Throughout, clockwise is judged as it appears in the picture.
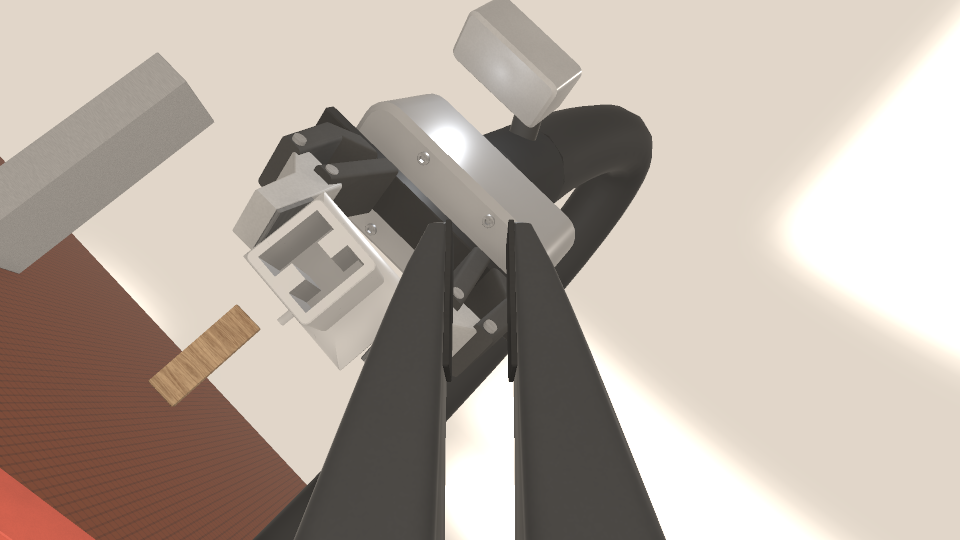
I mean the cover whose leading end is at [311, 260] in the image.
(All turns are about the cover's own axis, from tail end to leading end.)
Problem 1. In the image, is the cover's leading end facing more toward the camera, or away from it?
Toward

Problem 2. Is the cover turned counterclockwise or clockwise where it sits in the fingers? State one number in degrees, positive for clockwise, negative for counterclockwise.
+4
